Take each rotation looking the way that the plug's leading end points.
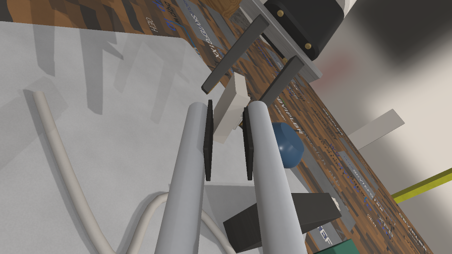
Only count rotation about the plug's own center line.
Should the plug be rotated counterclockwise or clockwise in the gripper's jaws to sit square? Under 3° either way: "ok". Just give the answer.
Counterclockwise
